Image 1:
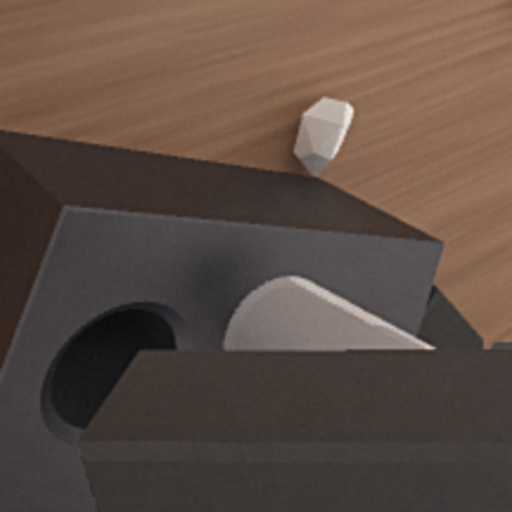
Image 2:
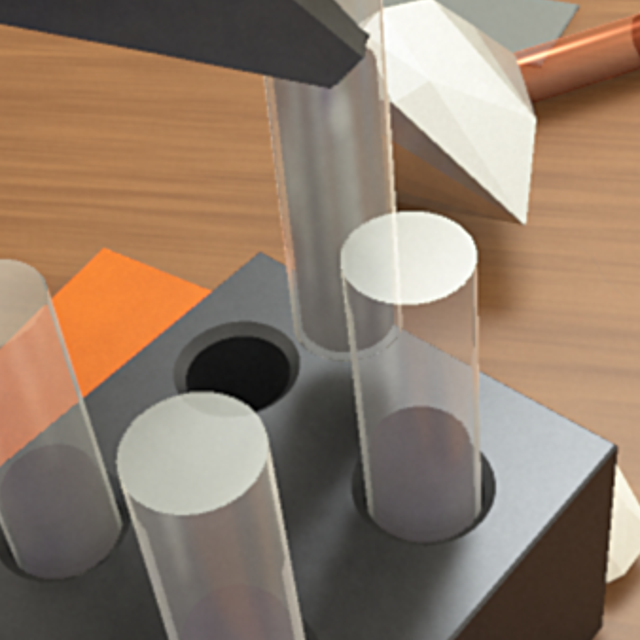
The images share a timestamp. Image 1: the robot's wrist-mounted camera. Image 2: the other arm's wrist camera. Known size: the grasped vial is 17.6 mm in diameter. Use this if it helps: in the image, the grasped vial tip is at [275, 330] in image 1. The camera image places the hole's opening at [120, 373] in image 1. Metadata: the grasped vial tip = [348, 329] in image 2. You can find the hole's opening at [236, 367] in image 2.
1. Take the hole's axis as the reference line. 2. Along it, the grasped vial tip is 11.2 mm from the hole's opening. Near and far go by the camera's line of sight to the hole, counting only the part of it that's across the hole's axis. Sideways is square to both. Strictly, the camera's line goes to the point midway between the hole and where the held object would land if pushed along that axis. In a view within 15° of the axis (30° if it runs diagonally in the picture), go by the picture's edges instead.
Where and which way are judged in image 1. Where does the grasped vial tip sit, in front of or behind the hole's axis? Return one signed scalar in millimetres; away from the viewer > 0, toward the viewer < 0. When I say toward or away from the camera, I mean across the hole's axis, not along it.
8
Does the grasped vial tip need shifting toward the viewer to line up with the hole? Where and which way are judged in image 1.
yes
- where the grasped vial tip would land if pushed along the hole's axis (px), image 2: [353, 374]
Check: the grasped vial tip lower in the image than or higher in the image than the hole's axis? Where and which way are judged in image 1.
higher
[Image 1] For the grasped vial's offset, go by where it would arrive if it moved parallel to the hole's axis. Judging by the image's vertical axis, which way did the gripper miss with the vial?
Up
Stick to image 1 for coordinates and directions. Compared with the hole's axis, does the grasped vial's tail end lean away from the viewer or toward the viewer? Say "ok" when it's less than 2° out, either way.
toward
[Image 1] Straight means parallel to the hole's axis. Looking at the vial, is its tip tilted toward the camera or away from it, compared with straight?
away
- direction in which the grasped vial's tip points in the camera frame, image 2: [0.12, 0.83, 0.55]
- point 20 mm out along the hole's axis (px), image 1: [171, 434]
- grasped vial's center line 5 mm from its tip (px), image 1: [289, 340]
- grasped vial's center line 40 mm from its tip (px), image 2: [329, 118]
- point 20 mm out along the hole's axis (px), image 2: [220, 284]
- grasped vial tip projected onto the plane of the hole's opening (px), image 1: [243, 305]
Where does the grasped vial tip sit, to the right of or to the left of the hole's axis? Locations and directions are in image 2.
right
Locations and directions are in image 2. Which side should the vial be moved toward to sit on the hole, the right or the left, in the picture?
left
